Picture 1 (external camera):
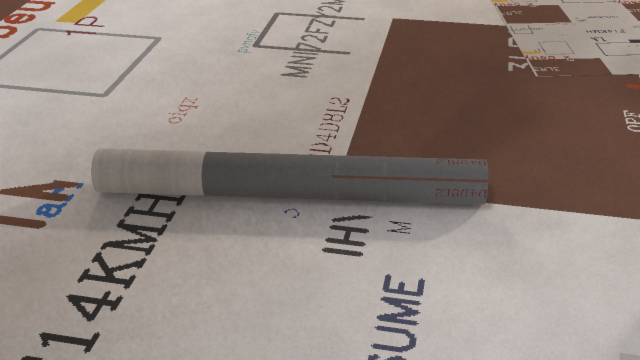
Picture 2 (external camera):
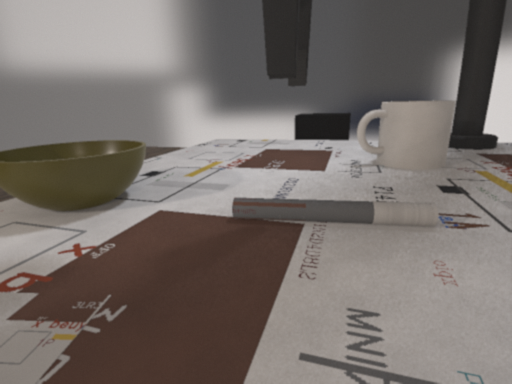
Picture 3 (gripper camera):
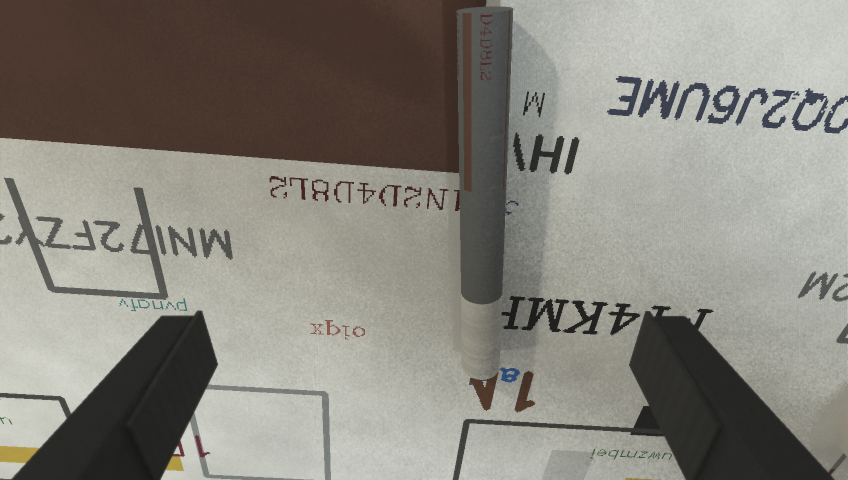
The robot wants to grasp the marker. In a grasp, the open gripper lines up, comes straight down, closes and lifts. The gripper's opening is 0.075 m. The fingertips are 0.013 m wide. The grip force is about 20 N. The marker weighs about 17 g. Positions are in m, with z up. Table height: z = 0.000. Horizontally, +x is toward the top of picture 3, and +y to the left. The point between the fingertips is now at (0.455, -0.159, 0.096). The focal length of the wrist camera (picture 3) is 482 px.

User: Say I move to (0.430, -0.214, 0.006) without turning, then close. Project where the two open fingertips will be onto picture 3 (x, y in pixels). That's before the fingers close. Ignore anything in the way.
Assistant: (473, 219) and (680, 220)

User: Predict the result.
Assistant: A finger hits the marker on the way in.

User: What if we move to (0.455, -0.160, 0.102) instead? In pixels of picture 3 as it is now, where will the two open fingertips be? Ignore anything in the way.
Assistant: (205, 364) and (660, 365)
